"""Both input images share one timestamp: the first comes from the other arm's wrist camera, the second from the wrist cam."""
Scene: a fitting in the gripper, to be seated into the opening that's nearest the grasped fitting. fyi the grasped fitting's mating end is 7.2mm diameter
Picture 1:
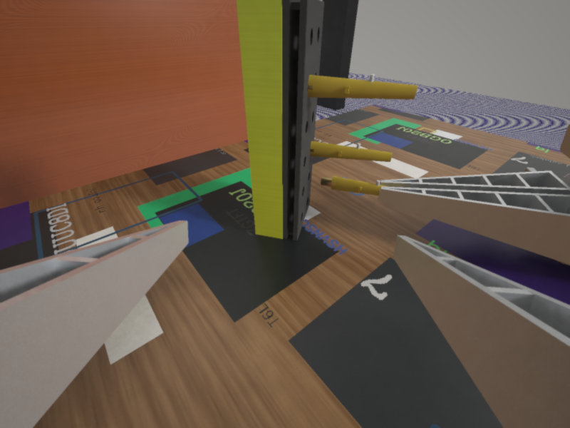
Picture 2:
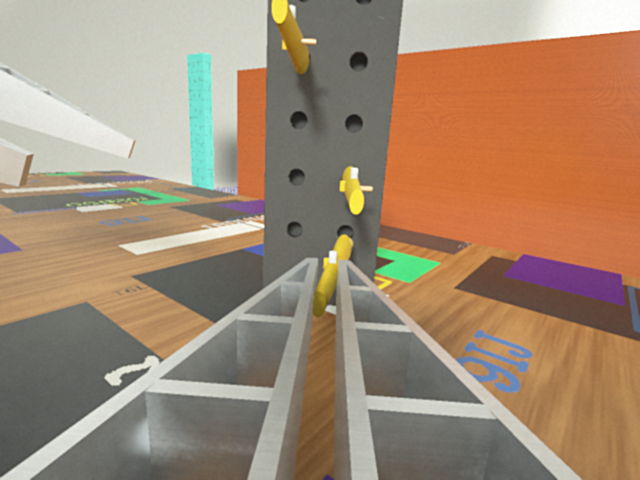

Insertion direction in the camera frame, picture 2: [0.04, -0.26, 0.96]
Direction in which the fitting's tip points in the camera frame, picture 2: [0.17, -0.22, 0.96]

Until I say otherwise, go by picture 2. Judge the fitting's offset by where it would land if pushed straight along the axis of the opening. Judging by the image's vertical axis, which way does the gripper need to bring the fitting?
Up

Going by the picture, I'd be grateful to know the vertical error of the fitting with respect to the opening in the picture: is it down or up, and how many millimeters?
Down, 2.5 mm
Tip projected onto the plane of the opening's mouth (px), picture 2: (344, 237)
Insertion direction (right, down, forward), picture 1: [-0.97, -0.16, 0.20]
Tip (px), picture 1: (321, 180)
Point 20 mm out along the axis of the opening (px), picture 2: (346, 244)
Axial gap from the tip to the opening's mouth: 11.5 mm
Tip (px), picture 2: (345, 244)

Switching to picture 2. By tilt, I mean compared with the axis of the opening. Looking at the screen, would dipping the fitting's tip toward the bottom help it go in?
No

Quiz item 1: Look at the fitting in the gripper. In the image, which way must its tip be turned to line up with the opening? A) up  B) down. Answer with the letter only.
A
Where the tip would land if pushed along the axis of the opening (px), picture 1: (308, 179)
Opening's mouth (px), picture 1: (308, 176)
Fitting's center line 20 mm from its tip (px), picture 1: (344, 184)
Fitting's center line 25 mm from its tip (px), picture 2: (338, 258)

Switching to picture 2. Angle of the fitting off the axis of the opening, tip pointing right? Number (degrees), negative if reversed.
7

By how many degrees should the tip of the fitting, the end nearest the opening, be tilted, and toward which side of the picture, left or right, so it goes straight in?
7° to the left
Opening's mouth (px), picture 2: (345, 232)
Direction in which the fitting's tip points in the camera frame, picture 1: [-0.93, -0.20, 0.32]
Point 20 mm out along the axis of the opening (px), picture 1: (331, 179)

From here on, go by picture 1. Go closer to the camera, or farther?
Closer.

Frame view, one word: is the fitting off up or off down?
down

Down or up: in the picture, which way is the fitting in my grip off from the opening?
down
